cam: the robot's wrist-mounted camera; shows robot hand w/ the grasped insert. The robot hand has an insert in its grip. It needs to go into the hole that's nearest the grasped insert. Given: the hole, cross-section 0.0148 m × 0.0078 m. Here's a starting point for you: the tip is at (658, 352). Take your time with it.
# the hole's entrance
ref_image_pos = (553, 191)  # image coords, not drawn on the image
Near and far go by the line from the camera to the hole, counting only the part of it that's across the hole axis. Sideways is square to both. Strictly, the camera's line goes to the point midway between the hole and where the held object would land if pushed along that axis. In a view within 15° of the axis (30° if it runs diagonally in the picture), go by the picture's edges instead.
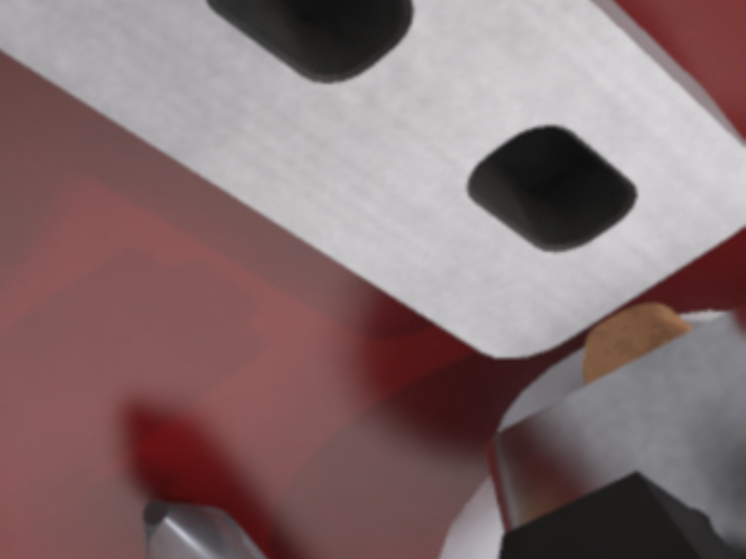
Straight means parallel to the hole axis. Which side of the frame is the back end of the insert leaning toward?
Left

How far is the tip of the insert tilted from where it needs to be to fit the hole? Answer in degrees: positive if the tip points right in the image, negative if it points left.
+5°

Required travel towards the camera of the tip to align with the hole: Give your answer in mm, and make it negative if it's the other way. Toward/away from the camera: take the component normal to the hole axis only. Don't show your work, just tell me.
-4.6

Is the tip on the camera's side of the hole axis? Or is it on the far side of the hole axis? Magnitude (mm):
4.6 mm to the camera's side

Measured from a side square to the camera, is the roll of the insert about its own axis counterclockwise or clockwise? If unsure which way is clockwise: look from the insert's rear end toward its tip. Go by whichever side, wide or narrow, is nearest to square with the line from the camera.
counterclockwise

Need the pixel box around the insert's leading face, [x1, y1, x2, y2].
[586, 303, 729, 398]

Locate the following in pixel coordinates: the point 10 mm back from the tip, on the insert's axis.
(719, 484)

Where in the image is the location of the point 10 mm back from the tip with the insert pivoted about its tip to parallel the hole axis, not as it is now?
(737, 482)

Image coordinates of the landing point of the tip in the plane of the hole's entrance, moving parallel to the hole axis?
(538, 155)
